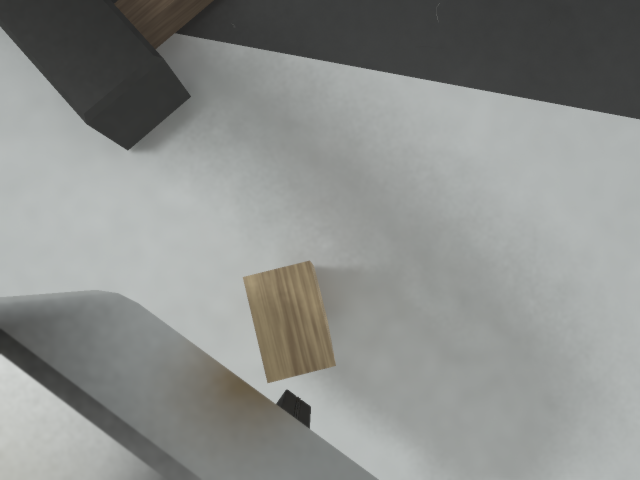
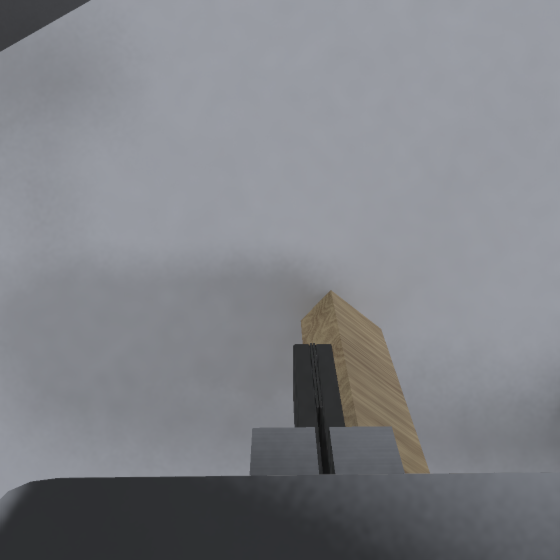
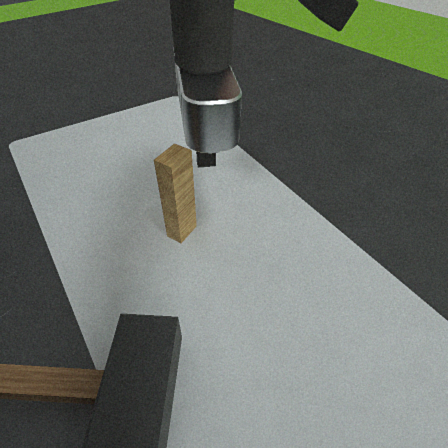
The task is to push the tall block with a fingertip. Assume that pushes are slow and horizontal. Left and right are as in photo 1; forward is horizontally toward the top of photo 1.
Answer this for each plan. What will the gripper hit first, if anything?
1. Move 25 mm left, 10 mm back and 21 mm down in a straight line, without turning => Nothing
